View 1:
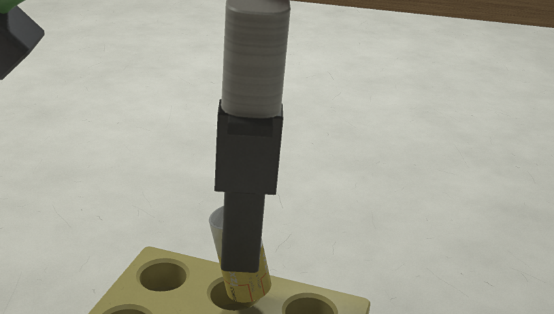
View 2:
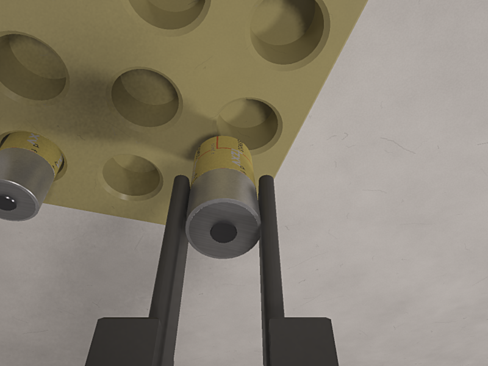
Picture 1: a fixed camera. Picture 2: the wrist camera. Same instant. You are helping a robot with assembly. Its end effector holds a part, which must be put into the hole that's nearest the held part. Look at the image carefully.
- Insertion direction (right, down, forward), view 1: [-0.04, 0.88, 0.47]
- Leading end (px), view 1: (249,287)
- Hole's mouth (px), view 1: (234,292)
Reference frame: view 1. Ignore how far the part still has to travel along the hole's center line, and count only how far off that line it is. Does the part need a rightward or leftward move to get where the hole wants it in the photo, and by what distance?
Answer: Leftward, 9 mm
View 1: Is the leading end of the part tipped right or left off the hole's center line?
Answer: Right
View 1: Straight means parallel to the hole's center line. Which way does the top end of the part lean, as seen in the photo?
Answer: Left
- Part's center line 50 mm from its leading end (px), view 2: (223,230)
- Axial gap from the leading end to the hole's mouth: 13 mm
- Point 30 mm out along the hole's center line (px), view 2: (250,171)
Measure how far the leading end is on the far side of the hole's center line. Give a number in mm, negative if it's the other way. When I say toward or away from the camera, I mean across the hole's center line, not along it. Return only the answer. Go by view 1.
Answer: -12
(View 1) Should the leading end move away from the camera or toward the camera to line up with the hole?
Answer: Away
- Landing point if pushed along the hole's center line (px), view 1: (248,305)
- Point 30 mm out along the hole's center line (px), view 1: (235,251)
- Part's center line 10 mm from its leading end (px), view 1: (246,273)
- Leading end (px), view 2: (223,161)
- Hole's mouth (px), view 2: (247,128)
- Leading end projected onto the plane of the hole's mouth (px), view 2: (223,144)
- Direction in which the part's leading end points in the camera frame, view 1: [0.17, 0.87, 0.46]
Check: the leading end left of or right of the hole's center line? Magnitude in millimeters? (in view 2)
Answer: Left, 12 mm
